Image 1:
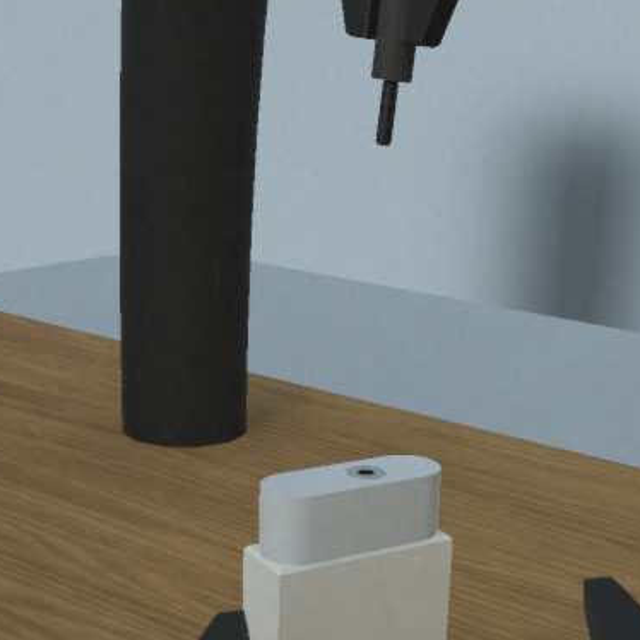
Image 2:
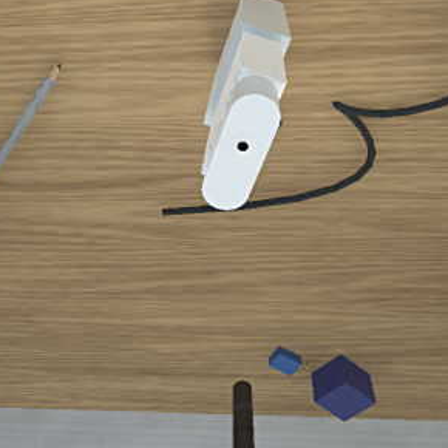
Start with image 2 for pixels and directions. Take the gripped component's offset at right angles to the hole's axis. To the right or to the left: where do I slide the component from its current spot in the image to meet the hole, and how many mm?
To the left, 2.7 mm

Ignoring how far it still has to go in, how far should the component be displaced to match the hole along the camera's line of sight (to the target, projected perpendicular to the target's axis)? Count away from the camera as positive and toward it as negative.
-2.1 mm

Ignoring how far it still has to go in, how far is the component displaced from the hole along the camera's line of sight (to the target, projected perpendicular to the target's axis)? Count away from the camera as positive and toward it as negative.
+2.1 mm

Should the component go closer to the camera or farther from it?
Closer
